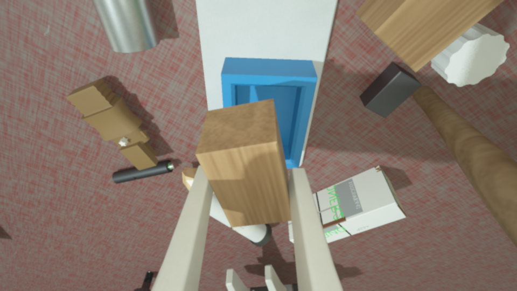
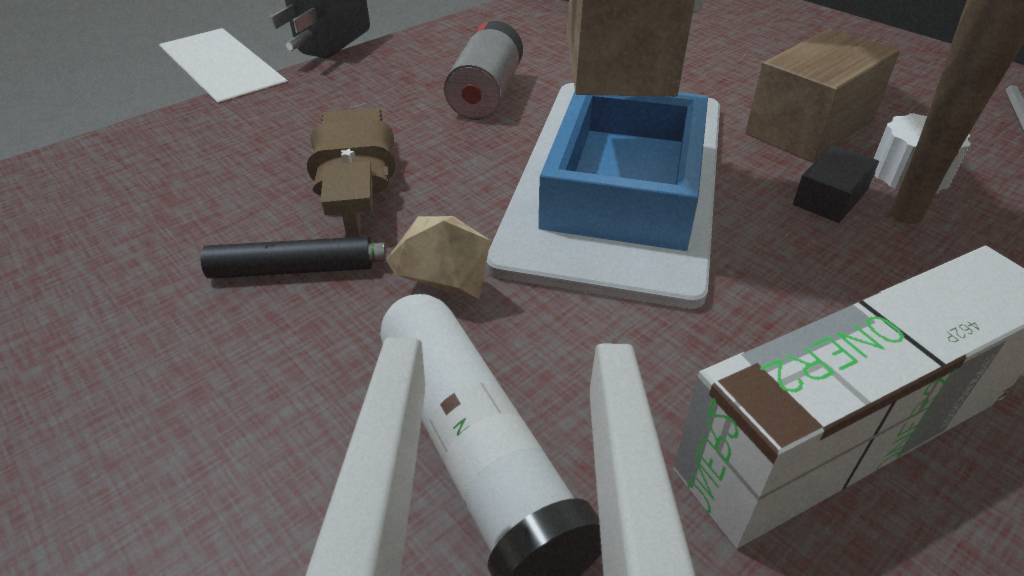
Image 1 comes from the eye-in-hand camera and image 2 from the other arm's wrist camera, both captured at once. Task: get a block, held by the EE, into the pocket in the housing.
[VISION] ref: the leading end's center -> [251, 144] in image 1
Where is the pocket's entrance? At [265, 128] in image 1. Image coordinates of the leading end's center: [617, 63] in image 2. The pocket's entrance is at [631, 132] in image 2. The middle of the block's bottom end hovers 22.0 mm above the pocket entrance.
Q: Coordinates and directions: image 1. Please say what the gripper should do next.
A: Turn the block 14° clockwise, as seen from its tail end. Shift the block 8 mm right and 6 mm farther from the camera. Then push it straight in.

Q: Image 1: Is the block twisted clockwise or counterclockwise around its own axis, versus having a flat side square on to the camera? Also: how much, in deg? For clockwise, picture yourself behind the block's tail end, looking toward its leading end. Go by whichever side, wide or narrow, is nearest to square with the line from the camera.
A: Counterclockwise, 14°

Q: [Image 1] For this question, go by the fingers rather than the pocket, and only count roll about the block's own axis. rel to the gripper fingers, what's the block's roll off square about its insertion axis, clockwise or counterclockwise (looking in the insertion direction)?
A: counterclockwise

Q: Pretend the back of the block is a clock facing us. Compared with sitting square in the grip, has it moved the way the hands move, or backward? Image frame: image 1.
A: It has moved backward, 14°.

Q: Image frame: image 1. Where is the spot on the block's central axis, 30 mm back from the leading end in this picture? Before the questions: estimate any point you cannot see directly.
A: [250, 187]

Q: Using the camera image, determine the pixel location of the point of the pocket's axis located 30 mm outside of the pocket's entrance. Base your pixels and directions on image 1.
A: [265, 163]

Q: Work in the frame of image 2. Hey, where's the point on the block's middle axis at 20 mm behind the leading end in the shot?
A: [624, 4]

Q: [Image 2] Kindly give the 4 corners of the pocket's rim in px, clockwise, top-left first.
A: [592, 91], [688, 101], [677, 181], [565, 166]

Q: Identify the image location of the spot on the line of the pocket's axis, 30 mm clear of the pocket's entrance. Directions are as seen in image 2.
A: [641, 50]

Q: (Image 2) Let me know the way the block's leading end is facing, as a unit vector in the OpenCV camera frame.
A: [-0.02, 0.76, 0.65]

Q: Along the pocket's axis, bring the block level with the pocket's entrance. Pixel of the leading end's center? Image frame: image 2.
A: [611, 121]

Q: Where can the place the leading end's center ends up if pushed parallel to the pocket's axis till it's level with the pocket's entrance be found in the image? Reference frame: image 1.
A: [253, 120]

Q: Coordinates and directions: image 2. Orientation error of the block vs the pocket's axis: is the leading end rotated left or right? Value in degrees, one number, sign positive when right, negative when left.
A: -1
